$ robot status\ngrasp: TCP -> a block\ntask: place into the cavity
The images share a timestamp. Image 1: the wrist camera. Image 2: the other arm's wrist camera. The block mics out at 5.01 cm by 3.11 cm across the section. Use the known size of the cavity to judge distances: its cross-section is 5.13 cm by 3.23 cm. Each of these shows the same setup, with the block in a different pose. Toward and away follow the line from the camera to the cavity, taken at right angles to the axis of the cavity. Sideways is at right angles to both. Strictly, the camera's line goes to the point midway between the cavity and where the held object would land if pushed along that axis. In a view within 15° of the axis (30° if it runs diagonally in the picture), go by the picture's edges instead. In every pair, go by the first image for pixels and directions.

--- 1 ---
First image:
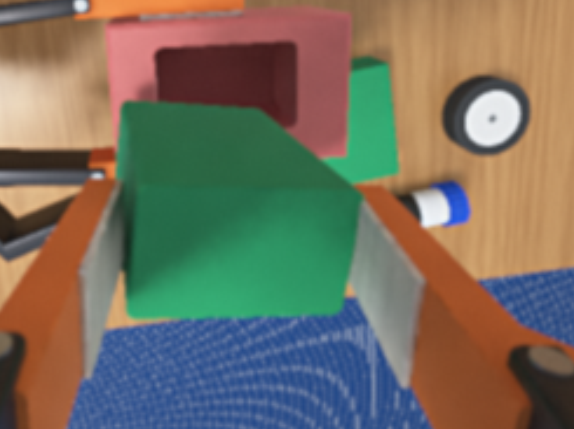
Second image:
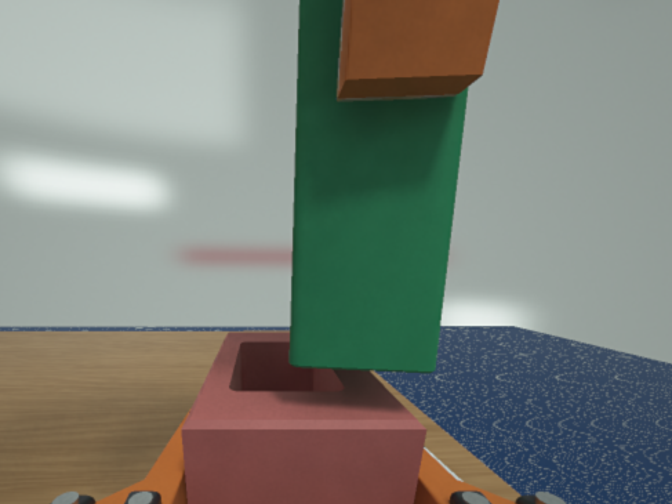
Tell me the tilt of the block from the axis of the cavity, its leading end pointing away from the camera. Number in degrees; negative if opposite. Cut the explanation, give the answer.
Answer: -3

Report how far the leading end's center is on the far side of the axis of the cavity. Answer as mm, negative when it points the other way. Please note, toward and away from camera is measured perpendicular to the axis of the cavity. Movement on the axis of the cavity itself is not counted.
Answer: 12.7

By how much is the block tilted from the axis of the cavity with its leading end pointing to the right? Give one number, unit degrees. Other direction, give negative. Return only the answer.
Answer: -6

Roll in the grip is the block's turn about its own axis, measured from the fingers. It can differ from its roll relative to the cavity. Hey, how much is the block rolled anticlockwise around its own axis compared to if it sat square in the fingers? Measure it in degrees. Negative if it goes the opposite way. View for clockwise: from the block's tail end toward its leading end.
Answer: -5

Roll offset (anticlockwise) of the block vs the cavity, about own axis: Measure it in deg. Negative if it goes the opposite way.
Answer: -9

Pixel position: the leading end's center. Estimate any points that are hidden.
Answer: [189, 147]

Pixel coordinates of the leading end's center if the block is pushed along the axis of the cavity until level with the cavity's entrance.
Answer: [187, 139]

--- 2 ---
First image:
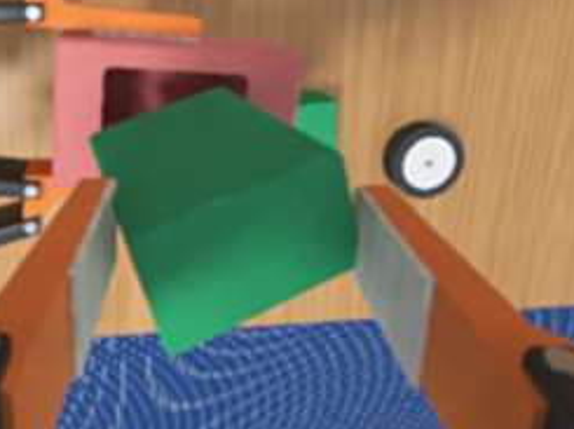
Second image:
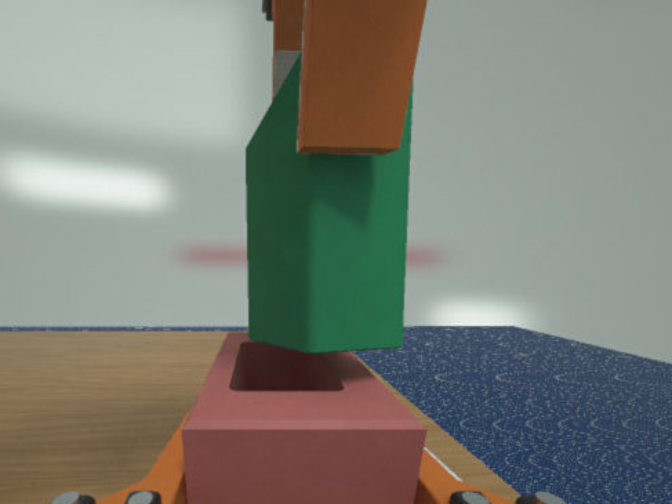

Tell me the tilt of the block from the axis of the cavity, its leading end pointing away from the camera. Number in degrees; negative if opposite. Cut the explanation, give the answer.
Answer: -3

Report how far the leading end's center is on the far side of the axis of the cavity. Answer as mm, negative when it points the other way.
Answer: 9.4

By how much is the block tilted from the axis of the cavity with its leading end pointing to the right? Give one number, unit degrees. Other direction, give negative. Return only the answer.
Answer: -10

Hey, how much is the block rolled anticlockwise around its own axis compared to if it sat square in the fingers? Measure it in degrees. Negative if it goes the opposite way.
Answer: 17

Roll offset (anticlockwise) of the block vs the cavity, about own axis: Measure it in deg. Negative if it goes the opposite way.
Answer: 21

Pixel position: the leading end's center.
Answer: [169, 149]

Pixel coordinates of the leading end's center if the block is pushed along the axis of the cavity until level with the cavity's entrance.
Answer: [168, 143]

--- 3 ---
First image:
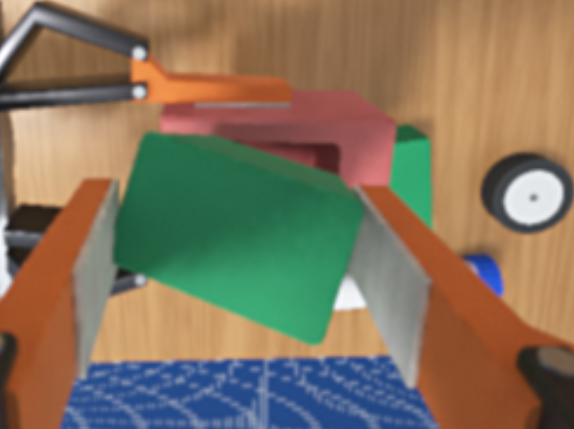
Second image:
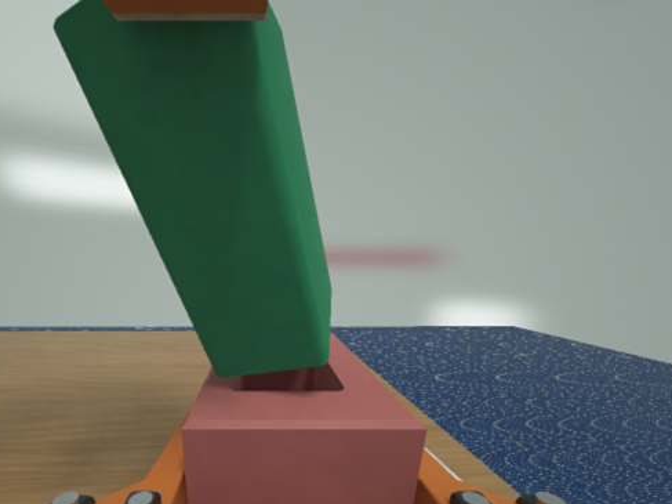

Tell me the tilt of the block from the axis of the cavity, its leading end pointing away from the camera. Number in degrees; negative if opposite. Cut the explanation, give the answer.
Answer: 21

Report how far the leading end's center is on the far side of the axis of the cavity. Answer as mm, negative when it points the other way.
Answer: -1.9

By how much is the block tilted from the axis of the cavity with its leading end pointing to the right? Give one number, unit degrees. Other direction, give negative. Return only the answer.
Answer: 7

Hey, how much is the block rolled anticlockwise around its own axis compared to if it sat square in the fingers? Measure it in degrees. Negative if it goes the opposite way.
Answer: -17

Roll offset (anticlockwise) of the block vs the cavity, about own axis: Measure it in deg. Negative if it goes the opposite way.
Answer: -15

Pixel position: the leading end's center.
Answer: [260, 196]

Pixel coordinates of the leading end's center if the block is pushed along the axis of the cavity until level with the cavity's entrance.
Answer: [256, 181]

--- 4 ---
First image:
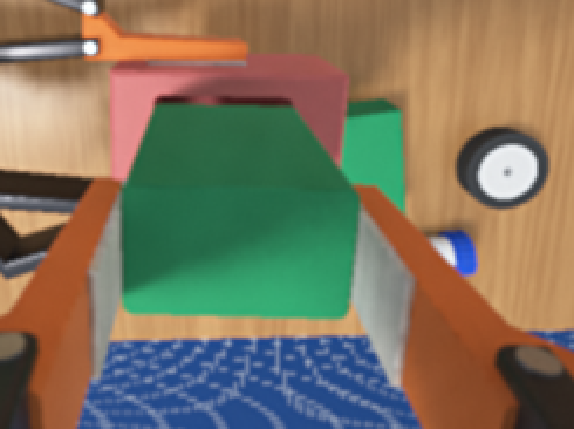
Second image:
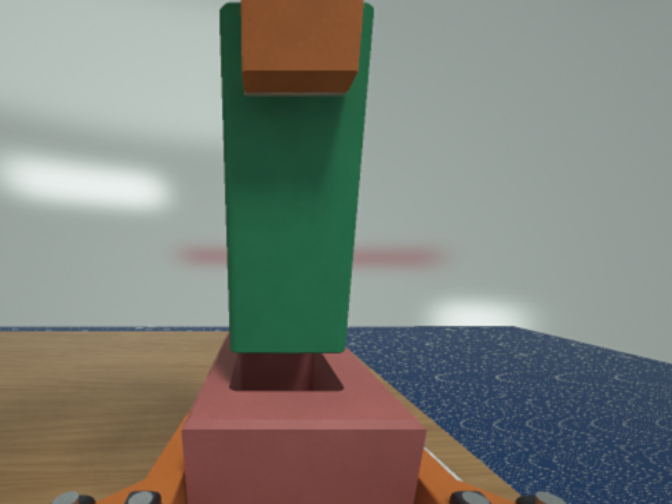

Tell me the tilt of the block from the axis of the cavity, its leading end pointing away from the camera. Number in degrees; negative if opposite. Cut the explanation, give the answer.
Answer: 0

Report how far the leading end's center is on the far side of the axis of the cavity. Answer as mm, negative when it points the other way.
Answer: 0.0

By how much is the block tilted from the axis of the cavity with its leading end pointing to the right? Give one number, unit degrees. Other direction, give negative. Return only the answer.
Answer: 0

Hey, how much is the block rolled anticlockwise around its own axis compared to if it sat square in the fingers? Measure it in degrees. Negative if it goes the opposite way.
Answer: 0

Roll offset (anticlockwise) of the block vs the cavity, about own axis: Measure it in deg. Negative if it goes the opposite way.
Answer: 0

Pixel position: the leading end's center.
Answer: [223, 147]

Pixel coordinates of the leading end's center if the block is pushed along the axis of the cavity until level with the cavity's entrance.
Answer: [222, 138]

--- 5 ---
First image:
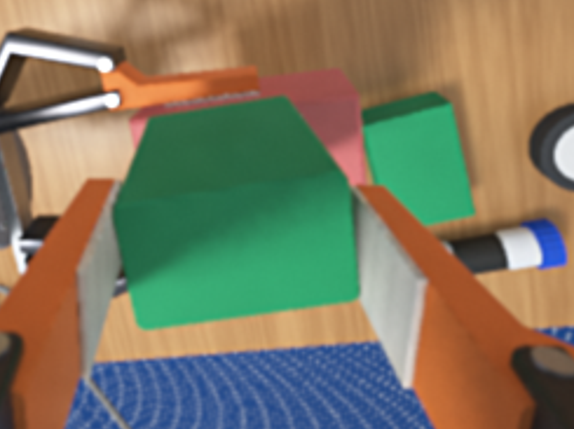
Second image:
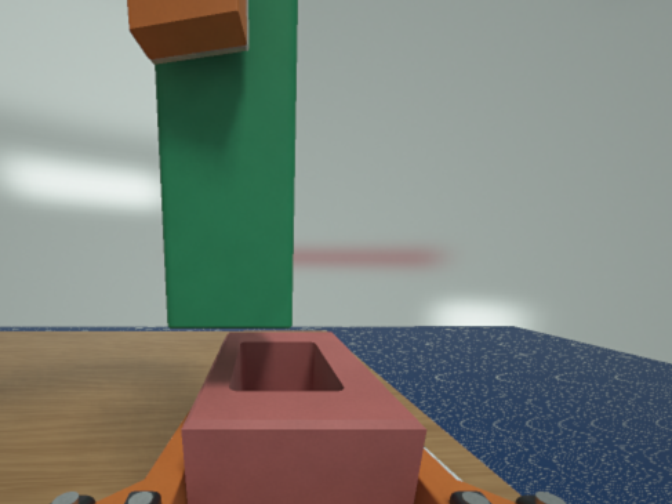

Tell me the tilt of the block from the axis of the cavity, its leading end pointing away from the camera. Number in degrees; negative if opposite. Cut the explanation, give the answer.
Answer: 2

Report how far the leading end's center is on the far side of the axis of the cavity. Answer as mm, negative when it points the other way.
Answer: -13.2

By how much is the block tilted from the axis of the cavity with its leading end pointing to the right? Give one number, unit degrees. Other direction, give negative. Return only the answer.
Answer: -7

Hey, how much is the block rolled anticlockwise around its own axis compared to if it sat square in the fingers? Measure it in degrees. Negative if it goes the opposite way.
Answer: 11

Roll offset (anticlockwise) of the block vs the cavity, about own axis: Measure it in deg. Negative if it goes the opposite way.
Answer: 1

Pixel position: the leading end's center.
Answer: [223, 147]

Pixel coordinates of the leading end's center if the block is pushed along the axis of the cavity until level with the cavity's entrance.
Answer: [226, 134]

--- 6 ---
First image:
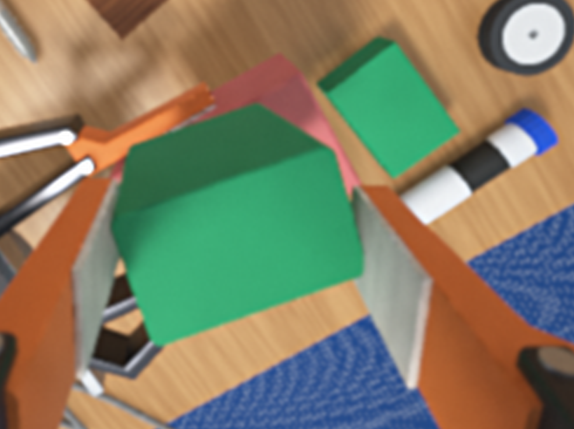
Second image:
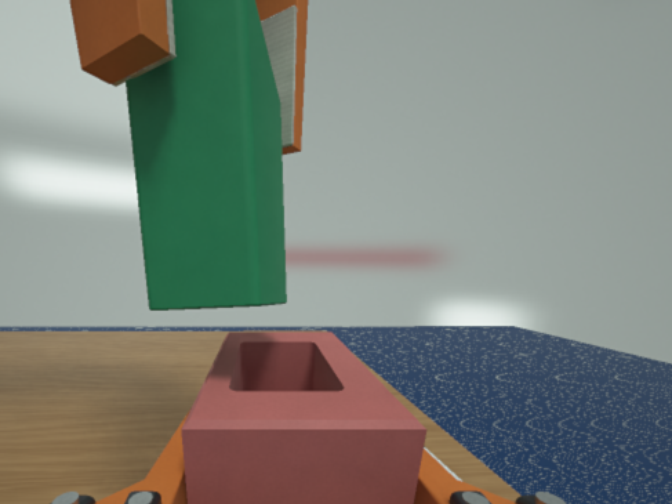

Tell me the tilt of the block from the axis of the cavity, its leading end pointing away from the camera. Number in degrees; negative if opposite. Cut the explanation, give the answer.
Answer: 6

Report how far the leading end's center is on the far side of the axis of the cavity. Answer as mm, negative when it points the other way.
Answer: -15.4

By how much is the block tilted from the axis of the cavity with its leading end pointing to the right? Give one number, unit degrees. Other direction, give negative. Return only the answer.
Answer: -6

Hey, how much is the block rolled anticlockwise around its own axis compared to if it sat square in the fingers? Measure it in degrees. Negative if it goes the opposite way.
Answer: 19

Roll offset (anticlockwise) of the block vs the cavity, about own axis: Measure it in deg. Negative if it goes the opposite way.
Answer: -13

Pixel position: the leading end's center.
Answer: [207, 164]

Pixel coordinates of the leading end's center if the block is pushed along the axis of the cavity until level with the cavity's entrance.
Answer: [206, 146]
